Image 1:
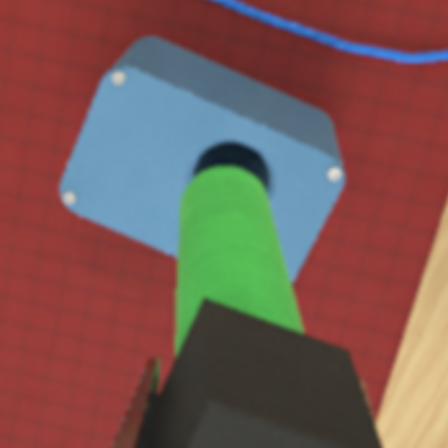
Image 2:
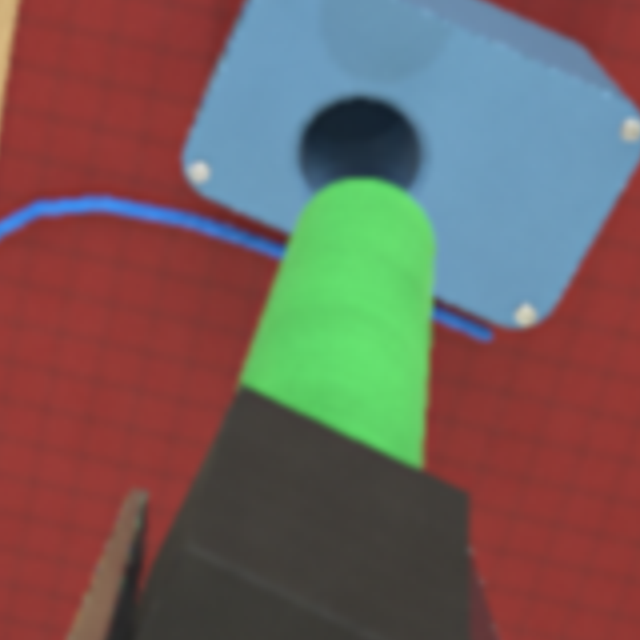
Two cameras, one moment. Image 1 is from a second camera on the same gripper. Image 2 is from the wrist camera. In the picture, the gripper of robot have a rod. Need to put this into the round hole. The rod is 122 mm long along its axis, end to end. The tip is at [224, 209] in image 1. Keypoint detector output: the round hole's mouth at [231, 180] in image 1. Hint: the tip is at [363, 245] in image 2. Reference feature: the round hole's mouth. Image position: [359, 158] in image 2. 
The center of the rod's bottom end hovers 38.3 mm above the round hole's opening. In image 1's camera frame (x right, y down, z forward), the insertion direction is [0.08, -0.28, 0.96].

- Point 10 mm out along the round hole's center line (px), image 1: [229, 190]
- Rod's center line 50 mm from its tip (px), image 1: [233, 287]
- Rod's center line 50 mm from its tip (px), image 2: [337, 370]
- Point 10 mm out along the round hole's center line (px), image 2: [360, 173]
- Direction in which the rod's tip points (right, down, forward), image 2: [0.19, -0.29, 0.94]
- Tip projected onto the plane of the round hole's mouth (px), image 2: [358, 180]
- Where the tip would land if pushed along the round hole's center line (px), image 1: [231, 166]
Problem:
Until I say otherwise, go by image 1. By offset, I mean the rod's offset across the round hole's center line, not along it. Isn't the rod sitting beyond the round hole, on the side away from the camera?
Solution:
No
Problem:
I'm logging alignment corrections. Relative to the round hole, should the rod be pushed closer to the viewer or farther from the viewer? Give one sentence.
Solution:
It should be pushed farther from the viewer.
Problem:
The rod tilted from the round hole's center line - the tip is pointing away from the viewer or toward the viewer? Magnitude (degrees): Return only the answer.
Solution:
Away, 2°
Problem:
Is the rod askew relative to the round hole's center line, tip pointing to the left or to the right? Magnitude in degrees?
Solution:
Left, 6°
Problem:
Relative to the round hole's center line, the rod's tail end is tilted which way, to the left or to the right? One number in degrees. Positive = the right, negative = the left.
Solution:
+6
